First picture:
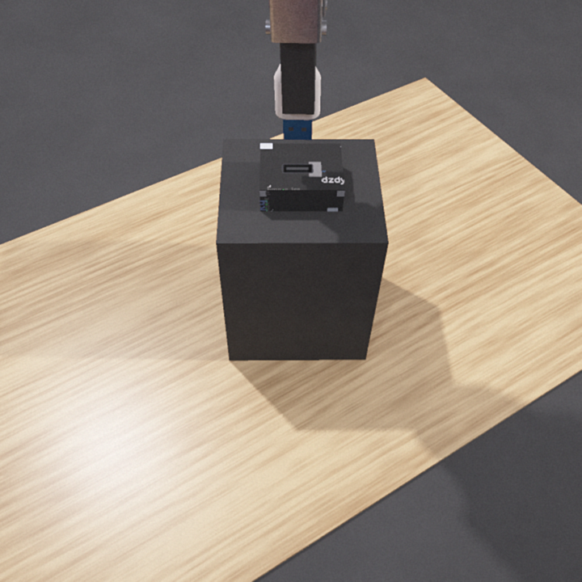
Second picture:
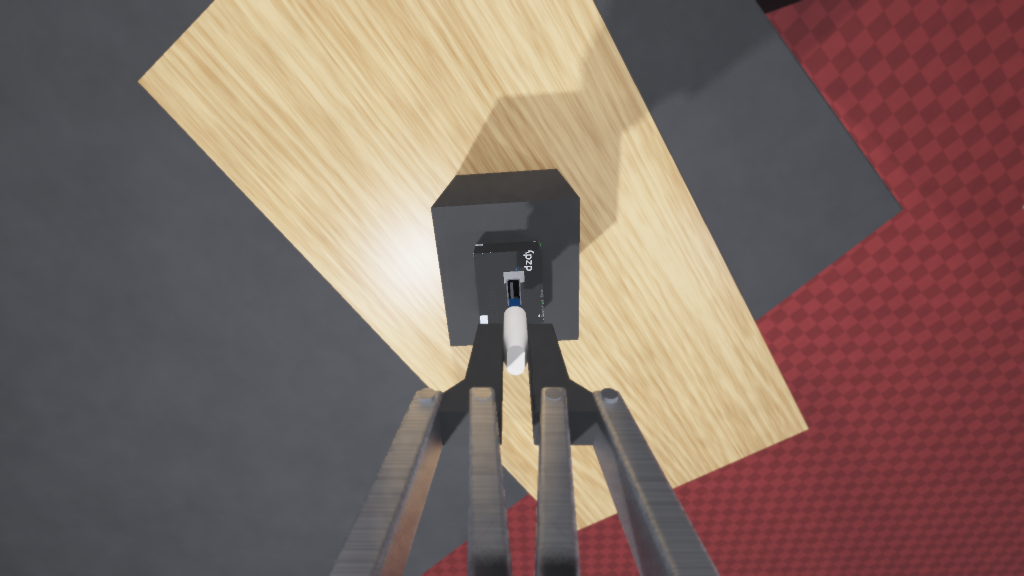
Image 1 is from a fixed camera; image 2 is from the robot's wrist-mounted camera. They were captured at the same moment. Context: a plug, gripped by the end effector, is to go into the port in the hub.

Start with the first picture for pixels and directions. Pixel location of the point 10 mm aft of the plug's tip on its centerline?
(297, 117)

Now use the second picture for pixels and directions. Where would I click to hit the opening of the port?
(513, 292)

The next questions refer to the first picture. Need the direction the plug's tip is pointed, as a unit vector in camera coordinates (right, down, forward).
[0.01, 0.61, 0.79]

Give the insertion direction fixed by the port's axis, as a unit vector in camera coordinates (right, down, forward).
[-0.01, 0.61, 0.79]

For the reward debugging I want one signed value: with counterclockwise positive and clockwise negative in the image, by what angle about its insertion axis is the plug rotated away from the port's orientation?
-4°

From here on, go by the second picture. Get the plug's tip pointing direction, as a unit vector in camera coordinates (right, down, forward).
[0.00, -0.44, 0.90]

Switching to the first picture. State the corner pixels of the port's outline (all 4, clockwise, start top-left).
(283, 164), (311, 164), (312, 172), (283, 172)

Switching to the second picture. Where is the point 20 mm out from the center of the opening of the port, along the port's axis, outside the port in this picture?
(514, 312)

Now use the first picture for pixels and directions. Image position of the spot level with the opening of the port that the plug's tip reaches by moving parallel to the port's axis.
(296, 168)

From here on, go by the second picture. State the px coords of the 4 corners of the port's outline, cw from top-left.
(507, 280), (518, 279), (520, 304), (509, 305)

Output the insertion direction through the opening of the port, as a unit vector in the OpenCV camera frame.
[0.00, -0.41, 0.91]

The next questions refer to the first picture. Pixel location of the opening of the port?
(297, 168)

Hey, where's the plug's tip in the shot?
(297, 136)

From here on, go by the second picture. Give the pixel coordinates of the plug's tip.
(514, 310)

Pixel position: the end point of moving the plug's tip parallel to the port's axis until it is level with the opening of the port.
(513, 293)

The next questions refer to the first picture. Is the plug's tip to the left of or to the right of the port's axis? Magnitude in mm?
0 mm

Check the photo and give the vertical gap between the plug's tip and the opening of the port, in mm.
18 mm
